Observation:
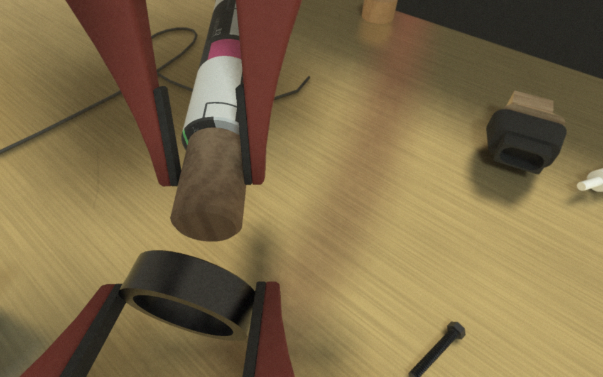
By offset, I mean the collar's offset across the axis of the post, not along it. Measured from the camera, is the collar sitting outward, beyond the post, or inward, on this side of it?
Outward
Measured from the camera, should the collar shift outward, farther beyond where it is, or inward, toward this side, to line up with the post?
Inward
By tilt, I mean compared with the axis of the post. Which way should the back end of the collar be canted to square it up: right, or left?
It should be canted right.
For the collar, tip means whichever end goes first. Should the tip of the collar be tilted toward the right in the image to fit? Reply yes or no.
no
